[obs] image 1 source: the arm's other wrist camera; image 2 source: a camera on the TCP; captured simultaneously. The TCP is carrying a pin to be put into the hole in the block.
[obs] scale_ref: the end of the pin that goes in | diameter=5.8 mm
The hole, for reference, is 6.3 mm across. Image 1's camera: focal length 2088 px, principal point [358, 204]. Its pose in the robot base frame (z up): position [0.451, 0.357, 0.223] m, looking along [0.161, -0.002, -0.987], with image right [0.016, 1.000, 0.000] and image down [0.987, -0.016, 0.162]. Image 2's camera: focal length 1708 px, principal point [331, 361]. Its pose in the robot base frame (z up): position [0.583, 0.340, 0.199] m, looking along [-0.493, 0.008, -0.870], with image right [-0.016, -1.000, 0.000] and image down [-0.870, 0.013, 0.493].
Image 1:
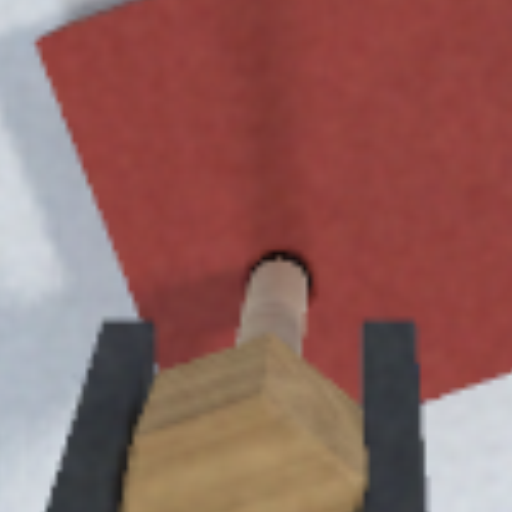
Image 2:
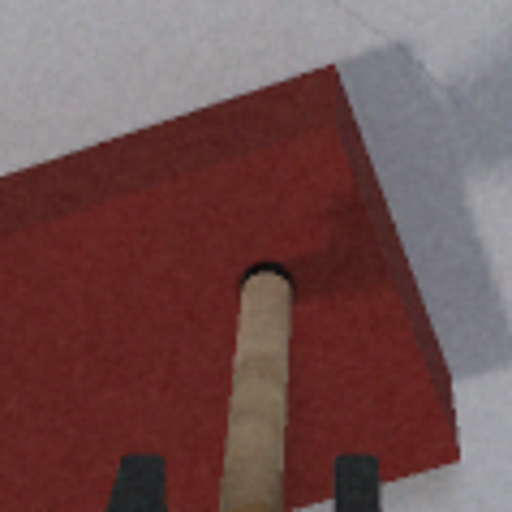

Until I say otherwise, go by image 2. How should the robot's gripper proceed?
It's lined up and straight, so slide it straight in.
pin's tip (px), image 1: [278, 287]
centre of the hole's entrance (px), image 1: [279, 283]
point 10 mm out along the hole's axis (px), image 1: [276, 304]
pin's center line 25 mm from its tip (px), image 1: [268, 347]
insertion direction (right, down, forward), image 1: [0.00, -0.16, 0.99]
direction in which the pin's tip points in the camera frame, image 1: [0.00, -0.17, 0.99]
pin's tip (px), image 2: [266, 293]
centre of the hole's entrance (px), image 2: [266, 289]
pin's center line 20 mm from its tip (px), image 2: [260, 379]
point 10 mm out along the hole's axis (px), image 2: [263, 330]
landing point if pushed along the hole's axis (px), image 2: [267, 288]
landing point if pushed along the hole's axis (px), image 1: [279, 284]
